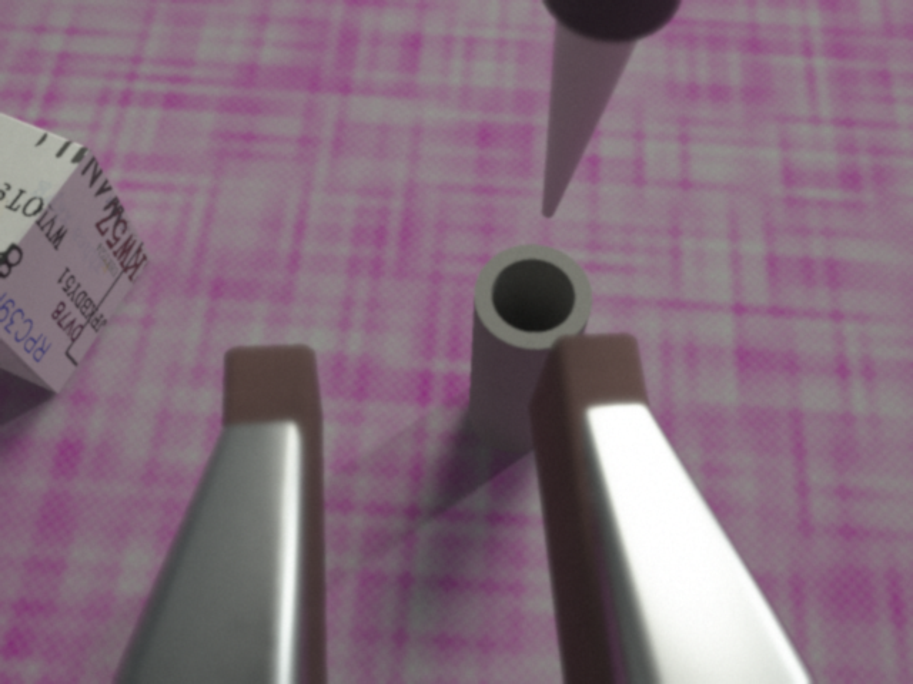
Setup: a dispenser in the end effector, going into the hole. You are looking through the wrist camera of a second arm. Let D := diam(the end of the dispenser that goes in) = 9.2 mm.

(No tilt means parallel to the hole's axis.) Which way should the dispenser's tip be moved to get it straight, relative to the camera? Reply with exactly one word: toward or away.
toward
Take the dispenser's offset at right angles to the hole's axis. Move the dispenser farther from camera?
No
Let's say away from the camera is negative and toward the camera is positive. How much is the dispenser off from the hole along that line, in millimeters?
-3.4 mm
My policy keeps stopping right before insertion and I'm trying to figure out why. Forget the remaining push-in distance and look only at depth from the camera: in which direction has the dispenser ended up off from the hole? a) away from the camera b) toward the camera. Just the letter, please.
a
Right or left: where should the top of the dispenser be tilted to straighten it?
left
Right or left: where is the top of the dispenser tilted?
right
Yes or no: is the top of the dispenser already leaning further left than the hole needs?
no
